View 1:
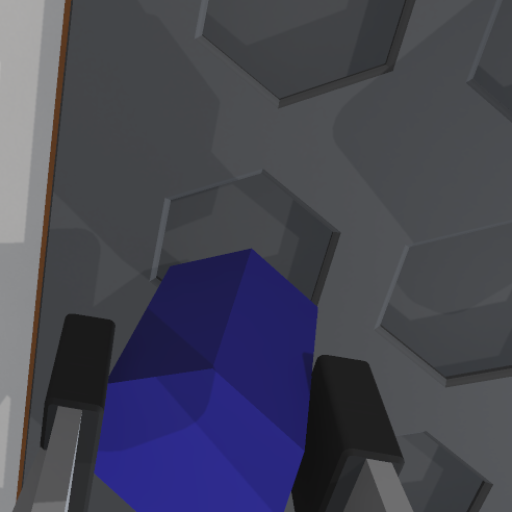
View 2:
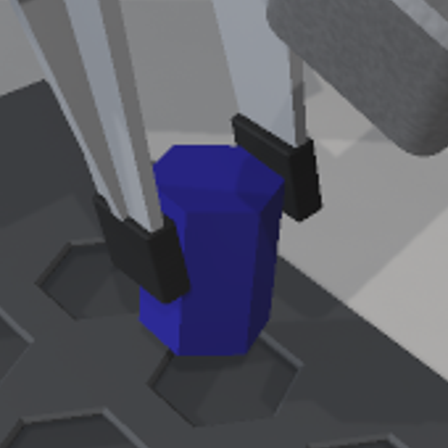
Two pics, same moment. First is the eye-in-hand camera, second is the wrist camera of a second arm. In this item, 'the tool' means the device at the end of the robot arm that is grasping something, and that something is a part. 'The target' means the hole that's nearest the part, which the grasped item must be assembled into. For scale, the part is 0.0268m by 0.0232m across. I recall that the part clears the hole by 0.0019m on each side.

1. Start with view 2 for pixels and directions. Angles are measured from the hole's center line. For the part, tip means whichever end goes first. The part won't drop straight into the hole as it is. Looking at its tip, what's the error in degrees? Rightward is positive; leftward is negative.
-8°
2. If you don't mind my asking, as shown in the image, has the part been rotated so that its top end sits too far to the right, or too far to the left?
Its top end sits 8° too far to the right.
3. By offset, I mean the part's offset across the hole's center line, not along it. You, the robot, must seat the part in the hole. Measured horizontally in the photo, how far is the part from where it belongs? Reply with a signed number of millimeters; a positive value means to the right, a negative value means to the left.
-3.2 mm
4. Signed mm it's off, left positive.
3.2 mm
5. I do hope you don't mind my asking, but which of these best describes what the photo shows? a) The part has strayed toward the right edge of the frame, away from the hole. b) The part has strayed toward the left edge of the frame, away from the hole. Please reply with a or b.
b
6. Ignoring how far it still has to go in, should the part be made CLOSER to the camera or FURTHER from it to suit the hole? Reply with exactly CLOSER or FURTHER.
CLOSER
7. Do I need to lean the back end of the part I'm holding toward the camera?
Yes.
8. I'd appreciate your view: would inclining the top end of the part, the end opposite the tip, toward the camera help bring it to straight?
Yes
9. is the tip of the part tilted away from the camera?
no
